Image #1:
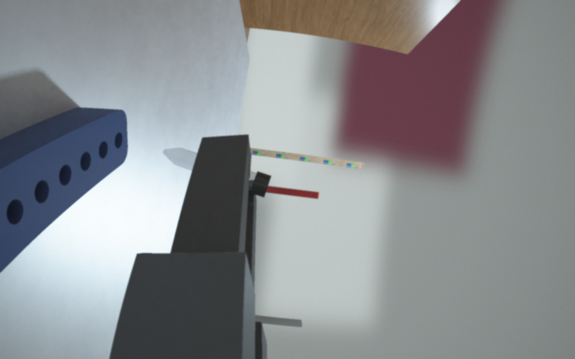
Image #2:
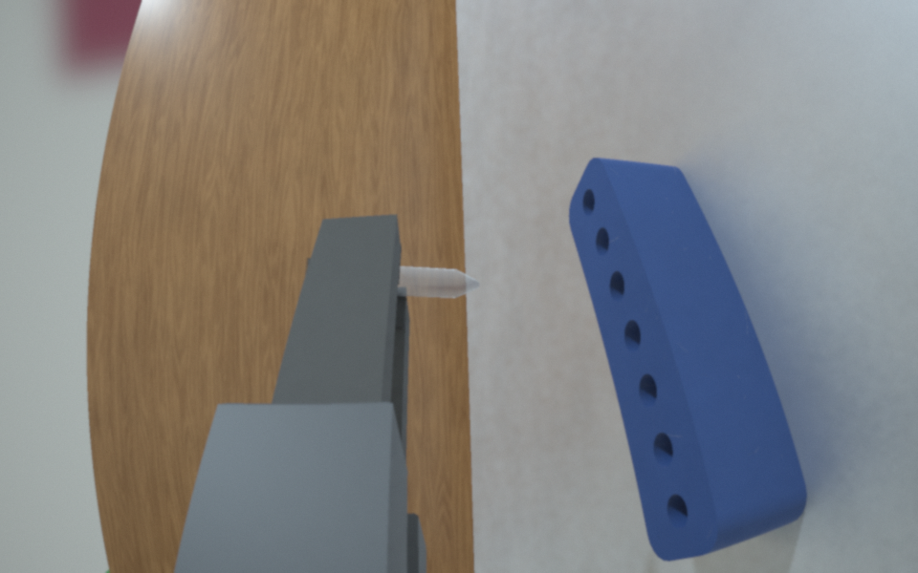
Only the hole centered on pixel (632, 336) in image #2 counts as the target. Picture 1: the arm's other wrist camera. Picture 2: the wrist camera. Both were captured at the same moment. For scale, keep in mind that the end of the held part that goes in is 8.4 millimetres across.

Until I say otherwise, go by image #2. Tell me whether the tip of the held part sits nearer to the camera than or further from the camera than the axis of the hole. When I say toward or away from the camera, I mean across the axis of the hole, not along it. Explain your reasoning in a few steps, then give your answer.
Image #2: tip at [478, 284], hole at [632, 336]
Image #1: tip at [163, 151], hole at [65, 175]
Let g be the gap along the axis, d the offset away from image #2's camera, and s the offset downward in image #2
s ≈ -16.4 mm
In image #2 it looks 45.0 mm out along the axis: 0.86 g + 0.51 d + 0.03 s = 45.0
In image #1 it looks -17.9 mm across the axis (down is positive): -1.0 d - 0.02 s = -17.9
Solving: g = 42.1 mm, d = 18.2 mm
Answer: further
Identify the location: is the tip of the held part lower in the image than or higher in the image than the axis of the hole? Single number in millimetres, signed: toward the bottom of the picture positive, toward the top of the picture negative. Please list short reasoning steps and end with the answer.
Tip at [478, 284], hole at [632, 336]
Gap along the axis ≈ 42.1 mm
Pushed straight in, it lands at [602, 284]
Its miss has a component of 52.8 px toward the top of the picture
Scale that way ≈ 3.22 px/mm
Offset = 52.8 / 3.22 = 16.4 mm
Answer: -16.4
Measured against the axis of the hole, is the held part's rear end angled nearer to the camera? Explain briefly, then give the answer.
If it were straight, the held part would be seen about 77° from end-on
It's seen about 66° from end-on
Its rear end leans 77 - 66 = 11° nearer to the camera, so its tip points further from the camera
Answer: yes
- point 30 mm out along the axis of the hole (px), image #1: [118, 183]
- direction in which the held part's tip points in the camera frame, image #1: [-0.95, -0.32, -0.05]
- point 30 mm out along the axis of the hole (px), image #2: [537, 340]
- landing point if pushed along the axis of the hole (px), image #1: [90, 143]
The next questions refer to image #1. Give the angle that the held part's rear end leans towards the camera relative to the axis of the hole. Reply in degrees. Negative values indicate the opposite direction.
-1
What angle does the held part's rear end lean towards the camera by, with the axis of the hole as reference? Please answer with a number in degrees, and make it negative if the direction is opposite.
-1
